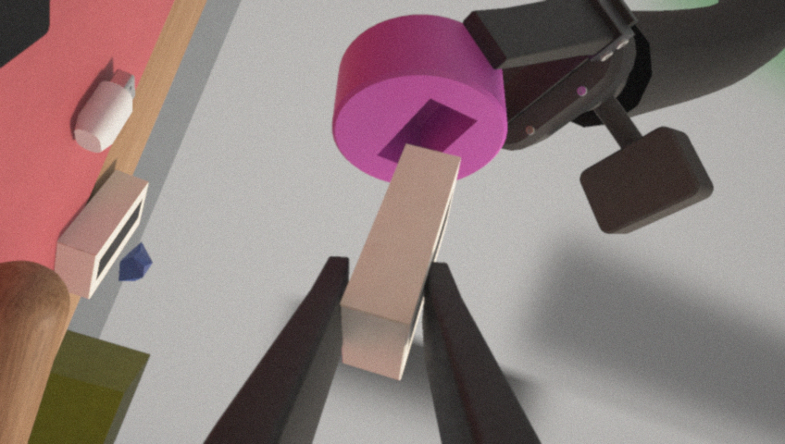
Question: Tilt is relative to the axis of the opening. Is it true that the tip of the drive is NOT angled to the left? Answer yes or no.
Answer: yes
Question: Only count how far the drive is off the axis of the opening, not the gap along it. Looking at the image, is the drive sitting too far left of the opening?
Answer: No
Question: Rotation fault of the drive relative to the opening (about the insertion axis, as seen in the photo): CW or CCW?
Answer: CCW
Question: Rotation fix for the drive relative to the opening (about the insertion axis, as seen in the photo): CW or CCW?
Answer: CW
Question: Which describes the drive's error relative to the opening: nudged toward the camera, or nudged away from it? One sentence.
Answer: It's nudged toward the camera.
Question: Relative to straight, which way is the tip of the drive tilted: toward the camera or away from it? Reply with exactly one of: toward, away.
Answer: away
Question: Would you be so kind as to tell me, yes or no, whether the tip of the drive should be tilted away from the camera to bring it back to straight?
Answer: No
